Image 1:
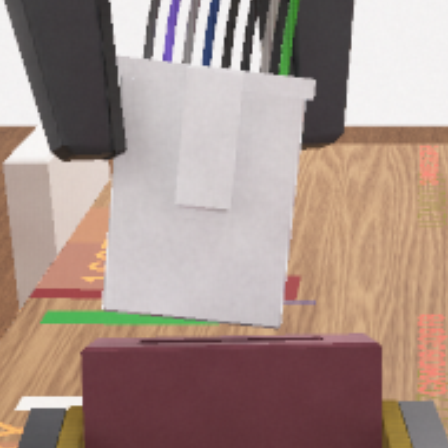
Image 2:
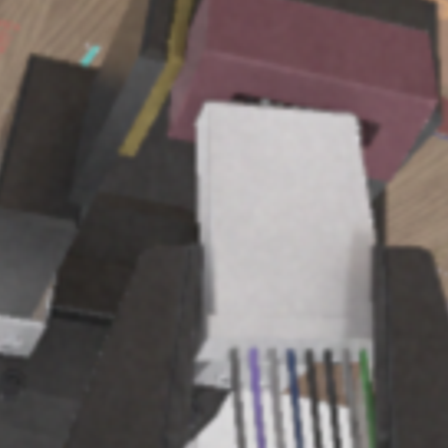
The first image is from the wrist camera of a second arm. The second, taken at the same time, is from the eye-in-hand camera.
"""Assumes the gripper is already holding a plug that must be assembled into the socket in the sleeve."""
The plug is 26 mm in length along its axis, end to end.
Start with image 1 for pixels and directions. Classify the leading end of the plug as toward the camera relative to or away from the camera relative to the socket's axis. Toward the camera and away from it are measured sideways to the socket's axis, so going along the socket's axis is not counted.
away

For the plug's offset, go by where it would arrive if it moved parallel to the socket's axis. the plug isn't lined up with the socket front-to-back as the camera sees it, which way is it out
back, away from the camera

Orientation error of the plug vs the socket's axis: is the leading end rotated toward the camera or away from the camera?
away

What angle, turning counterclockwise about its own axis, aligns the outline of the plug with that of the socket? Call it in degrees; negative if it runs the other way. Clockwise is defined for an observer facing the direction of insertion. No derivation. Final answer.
-1

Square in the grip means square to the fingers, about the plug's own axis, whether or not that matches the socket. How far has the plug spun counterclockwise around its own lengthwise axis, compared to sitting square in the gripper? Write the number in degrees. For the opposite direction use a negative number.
-20

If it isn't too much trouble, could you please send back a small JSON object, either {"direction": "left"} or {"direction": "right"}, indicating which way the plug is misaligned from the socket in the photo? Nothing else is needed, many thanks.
{"direction": "left"}

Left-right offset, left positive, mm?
4.2 mm

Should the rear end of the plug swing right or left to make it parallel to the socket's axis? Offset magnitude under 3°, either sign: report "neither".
left

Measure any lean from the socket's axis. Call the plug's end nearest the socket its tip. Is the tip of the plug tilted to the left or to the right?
The tip is tilted to the left.
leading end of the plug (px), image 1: (191, 317)
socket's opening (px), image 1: (231, 340)
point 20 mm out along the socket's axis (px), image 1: (227, 148)
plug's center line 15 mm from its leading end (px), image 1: (205, 176)
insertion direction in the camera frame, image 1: [0.01, 0.99, 0.17]
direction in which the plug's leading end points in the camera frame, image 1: [-0.12, 0.96, 0.25]
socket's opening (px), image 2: (303, 121)
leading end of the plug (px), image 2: (276, 118)
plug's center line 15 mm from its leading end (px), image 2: (288, 241)
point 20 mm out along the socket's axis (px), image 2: (306, 275)
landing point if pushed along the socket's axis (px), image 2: (276, 102)
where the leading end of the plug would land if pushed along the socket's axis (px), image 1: (192, 339)

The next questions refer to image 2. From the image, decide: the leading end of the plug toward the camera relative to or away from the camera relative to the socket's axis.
toward
